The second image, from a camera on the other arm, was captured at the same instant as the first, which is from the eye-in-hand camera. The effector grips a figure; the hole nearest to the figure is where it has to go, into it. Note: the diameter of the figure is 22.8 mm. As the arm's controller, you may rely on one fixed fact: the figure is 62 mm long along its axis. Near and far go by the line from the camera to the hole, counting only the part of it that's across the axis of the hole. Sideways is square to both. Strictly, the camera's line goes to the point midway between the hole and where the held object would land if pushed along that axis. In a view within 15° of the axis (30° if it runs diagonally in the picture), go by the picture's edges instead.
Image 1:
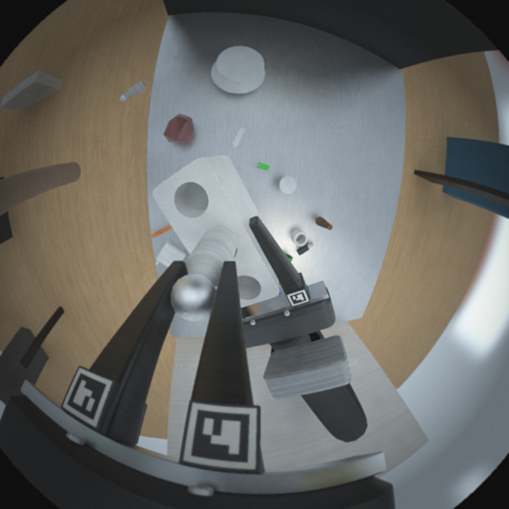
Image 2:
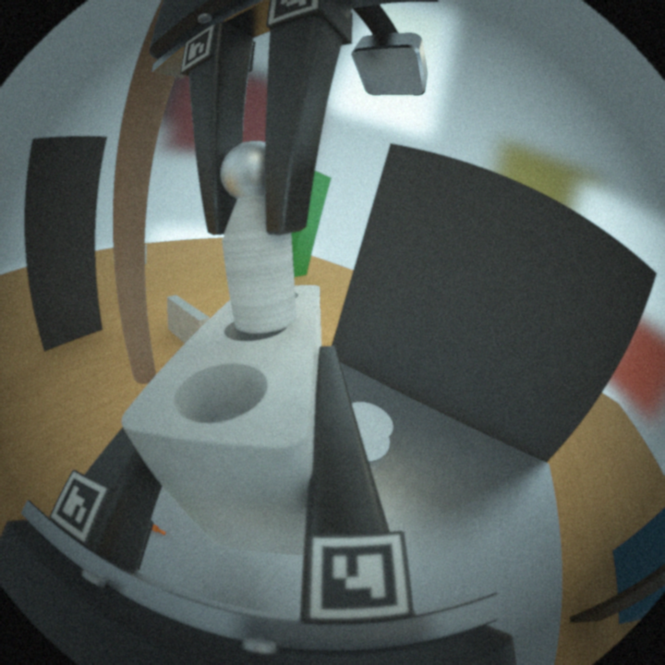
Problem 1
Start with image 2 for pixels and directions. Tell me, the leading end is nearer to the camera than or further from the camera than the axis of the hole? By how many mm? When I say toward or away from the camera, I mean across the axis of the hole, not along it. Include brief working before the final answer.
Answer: Image 2: leading end at x=265, y=320, hole at x=255, y=326
Image 1: leading end at x=220, y=241, hole at x=219, y=248
Let g be the gap along the axis, d the offset away from image 2's camera, and s the offset to the right in image 2
s ≈ 3.9 mm
In image 2 it looks 1.8 mm out along the axis: 0.93 g + 0.38 d - 0.01 s = 1.8
In image 1 it looks -1.6 mm across the axis (right is positive): -0.94 d + 0.33 s = -1.6
Solving: g = 0.7 mm, d = 3.1 mm
So: Further, 3.1 mm
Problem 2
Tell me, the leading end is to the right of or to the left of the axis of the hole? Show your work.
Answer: Leading end at x=265, y=320, hole at x=255, y=326
Gap along the axis ≈ 0.7 mm
Pushed straight in, it lands at x=265, y=322
Its miss has a component of 10.7 px to the right
Scale that way ≈ 2.77 px/mm
Offset = 10.7 / 2.77 = 3.9 mm
So: Right
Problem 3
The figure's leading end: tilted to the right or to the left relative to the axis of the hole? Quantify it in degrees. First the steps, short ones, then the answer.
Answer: Leading end at x=265, y=320
50 mm back along its center line: x=252, y=177
If it were straight, that would be at x=256, y=177
The difference has a component of 3.7 px to the left
At about 3.1 px/mm, that's 3.7 / 3.1 = 1.2 mm
Its rear end leans asin(1.2 / 50) = 1° that way, so its leading end points to the right
So: Right, 1°
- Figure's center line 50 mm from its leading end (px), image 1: x=195, y=294
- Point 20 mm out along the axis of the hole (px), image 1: x=212, y=264
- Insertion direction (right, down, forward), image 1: [0.07, -0.50, 0.86]
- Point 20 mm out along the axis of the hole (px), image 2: x=249, y=270
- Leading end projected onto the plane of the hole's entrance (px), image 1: x=220, y=241
